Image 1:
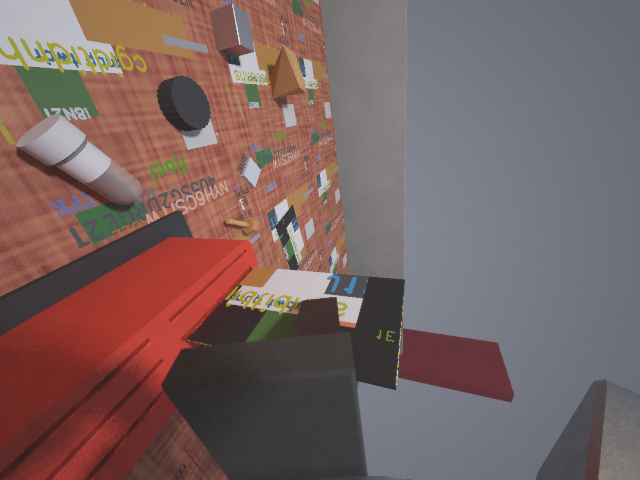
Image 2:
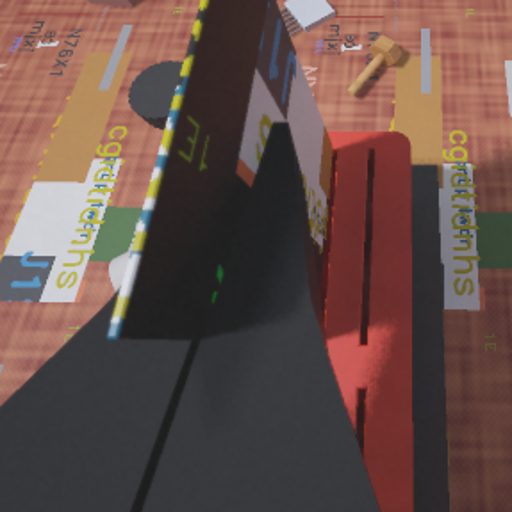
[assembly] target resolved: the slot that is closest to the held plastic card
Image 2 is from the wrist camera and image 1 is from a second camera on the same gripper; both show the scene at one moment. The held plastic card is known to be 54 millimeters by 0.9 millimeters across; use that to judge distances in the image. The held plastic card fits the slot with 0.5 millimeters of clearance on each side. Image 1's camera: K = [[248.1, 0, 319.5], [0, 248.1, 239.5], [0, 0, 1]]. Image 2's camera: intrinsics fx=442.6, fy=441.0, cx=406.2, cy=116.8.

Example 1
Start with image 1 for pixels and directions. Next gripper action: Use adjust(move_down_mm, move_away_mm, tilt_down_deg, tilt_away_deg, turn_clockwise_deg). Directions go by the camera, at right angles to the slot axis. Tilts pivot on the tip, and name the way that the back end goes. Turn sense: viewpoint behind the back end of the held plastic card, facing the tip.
adjust(0.3, 0.3, 0, 0, 0)
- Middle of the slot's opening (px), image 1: (222, 297)
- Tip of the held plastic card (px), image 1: (226, 297)
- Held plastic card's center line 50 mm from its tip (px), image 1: (316, 310)
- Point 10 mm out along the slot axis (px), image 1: (238, 299)
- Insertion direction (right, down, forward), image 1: [-0.93, -0.03, 0.36]
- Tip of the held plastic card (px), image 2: (324, 234)
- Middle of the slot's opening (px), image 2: (327, 237)
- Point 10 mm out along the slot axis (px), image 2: (321, 228)
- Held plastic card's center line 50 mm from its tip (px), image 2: (276, 174)
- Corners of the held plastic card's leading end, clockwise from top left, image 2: (329, 151), (332, 151), (317, 336), (313, 336)
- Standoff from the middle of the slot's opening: 2.7 mm
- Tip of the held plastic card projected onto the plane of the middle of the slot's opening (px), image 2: (325, 237)
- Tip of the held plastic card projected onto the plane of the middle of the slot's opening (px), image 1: (222, 297)
